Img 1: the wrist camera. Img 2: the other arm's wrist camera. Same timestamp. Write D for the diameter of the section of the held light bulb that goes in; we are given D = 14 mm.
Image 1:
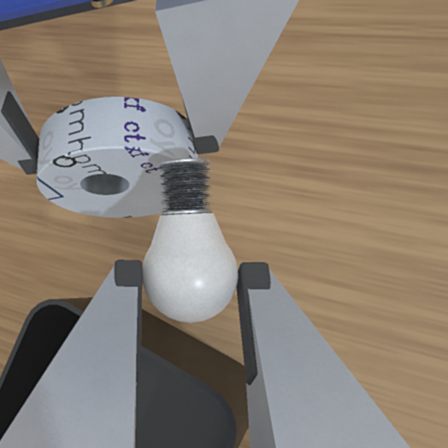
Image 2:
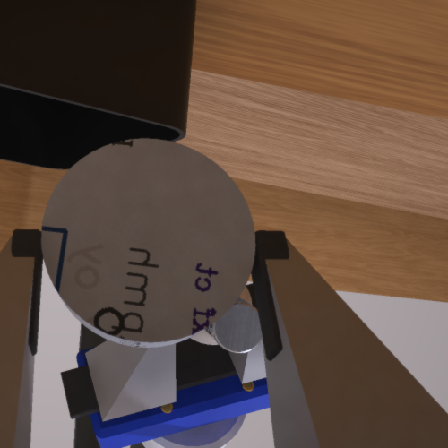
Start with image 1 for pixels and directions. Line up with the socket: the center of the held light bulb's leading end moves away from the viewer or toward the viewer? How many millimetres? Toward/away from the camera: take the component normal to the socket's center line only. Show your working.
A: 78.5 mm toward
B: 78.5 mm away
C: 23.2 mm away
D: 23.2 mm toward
Image 1: leading end at (184, 161), socket at (104, 184)
Image 2: leading end at (239, 328), socket at (130, 263)
Let g be the gap along the axis, d the offset away from image 1's camera, and s the offset to the right in image 1
s ≈ 22.9 mm
In image 1 it looks -6.6 mm out along the axis: 0.9 g + 0.43 d - 0.04 s = -6.6
In image 2 it looks 12.1 mm out along the axis: 0.23 g - 0.88 d - 0.41 s = 12.1
Solving: g = 4.8 mm, d = -23.2 mm
So: C

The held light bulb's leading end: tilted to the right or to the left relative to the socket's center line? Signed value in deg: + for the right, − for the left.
-2

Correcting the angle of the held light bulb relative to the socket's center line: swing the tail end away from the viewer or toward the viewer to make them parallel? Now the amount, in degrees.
21° toward

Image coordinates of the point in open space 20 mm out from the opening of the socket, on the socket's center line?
(103, 245)

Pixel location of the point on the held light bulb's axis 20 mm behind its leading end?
(187, 237)

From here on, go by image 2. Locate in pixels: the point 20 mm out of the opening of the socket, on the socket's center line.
(128, 278)

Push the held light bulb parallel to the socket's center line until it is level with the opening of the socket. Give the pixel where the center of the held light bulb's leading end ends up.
(243, 326)

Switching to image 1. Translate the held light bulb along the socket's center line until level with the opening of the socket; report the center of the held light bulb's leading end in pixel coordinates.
(183, 146)
